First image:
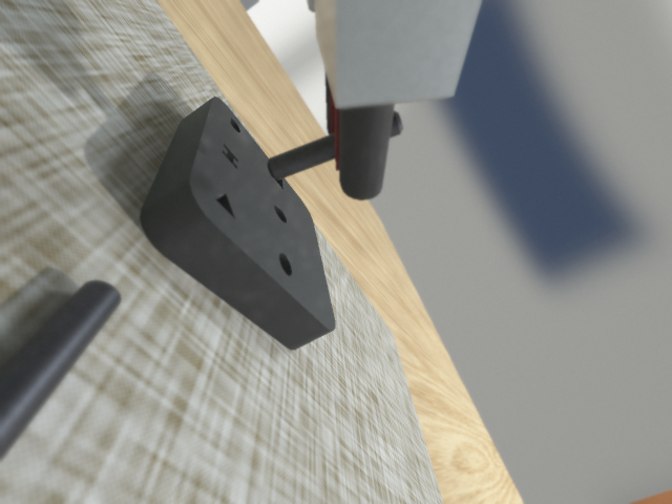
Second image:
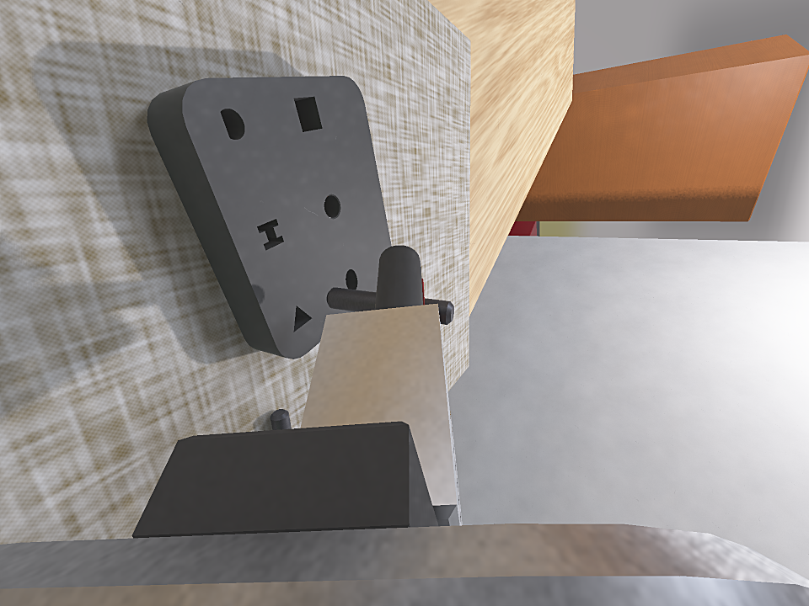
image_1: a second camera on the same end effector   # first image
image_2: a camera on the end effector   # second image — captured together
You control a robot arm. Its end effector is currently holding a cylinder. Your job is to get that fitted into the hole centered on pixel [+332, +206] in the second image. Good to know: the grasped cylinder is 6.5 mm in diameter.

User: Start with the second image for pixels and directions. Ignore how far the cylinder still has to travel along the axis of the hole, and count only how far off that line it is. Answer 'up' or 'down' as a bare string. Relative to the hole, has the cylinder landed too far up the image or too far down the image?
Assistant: down
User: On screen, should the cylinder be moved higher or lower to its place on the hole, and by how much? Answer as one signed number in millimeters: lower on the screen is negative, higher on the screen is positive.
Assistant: +29.2 mm
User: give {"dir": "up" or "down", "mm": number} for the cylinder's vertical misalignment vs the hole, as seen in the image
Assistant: {"dir": "down", "mm": 29.2}
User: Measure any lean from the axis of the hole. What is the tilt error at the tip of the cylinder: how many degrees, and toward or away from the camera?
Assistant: 11° toward the camera
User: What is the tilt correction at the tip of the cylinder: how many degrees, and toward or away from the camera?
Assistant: 11° away from the camera
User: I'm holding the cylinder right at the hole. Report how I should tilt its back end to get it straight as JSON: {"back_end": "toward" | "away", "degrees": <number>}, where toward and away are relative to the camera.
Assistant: {"back_end": "toward", "degrees": 11}
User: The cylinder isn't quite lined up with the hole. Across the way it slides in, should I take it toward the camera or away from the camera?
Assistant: away
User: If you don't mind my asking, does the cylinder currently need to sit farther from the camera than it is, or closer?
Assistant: farther
